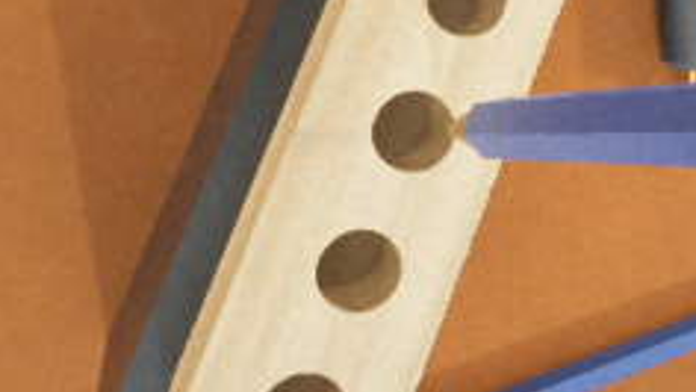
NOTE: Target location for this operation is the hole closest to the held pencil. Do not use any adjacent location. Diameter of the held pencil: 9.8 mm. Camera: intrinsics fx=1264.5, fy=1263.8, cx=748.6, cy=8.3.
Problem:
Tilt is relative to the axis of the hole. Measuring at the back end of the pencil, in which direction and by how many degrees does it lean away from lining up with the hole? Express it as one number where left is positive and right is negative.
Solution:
-6°
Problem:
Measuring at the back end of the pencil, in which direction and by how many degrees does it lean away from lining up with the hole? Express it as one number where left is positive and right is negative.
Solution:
-6°
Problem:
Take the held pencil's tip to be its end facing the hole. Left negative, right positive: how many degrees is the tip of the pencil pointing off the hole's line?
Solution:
-6°
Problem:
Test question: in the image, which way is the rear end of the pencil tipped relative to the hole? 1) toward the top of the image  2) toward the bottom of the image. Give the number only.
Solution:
1
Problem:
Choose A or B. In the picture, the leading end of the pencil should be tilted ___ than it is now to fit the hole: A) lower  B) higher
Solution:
B
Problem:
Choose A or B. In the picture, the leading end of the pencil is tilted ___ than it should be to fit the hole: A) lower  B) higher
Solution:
A
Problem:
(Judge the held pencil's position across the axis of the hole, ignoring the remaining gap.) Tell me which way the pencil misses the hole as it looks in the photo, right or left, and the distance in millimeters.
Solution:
Right, 5 millimeters
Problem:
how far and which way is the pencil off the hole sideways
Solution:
5 mm right
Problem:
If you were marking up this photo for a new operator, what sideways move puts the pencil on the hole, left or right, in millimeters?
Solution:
Left, 5 mm
